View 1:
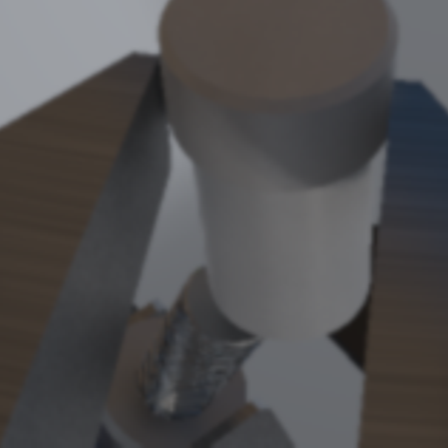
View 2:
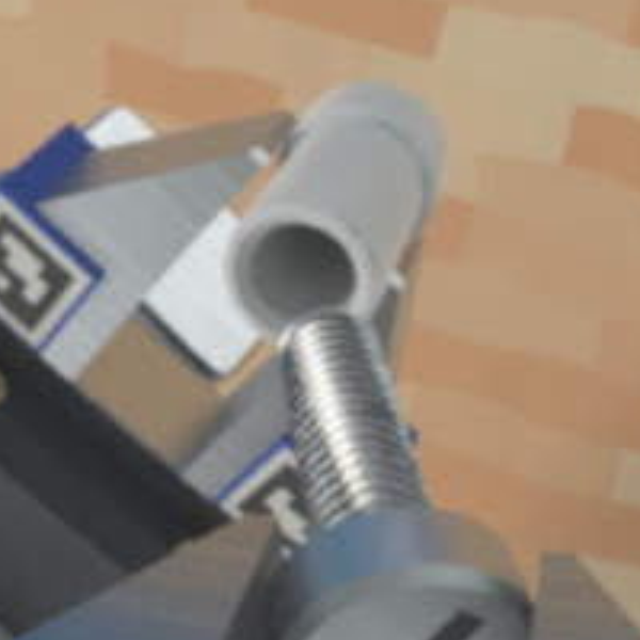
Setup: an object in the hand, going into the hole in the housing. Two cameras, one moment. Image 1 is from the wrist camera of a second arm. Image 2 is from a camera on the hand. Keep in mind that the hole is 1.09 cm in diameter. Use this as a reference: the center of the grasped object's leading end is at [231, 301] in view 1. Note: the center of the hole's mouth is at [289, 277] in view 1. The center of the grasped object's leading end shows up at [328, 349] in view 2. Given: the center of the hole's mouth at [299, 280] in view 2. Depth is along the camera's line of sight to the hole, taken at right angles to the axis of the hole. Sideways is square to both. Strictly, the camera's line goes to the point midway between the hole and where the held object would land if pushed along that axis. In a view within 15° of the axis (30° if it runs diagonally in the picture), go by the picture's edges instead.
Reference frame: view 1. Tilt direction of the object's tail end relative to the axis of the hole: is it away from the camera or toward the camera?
away

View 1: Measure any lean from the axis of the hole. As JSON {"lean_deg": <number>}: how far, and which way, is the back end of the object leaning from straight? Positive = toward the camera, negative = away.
{"lean_deg": -14}

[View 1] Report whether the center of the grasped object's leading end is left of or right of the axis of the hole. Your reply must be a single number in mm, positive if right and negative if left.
-6

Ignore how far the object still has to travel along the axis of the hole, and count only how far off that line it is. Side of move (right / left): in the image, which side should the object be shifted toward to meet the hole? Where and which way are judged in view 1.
Right

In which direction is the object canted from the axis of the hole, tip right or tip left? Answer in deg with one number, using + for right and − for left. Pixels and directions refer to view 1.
+16
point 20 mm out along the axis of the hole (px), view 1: [295, 375]
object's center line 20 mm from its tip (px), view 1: [193, 357]
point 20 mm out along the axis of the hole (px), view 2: [237, 389]
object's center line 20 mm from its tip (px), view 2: [363, 489]
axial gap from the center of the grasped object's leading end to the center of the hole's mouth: 4 mm
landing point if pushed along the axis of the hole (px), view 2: [339, 327]
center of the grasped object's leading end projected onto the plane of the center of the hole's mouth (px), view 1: [227, 277]
